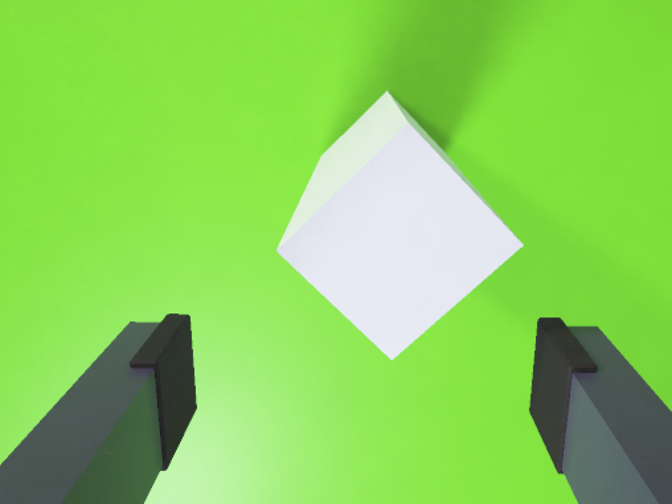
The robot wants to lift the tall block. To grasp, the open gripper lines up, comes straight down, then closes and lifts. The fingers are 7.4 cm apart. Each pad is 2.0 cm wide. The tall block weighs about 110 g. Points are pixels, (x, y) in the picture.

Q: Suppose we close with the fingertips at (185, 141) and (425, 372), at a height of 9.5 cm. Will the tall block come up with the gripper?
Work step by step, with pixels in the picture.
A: Way in: clear.
The fingers overlap it by 2.3 cm from their tips.
Width at the pads: 3.0 cm
Once gripped, the pads press on it head-on.
Weight: about 110 g
Center of mass: (388, 185), 1.5 cm horizontally from the middle of where it's gripped
The pads can hold that.
Answer: Yes
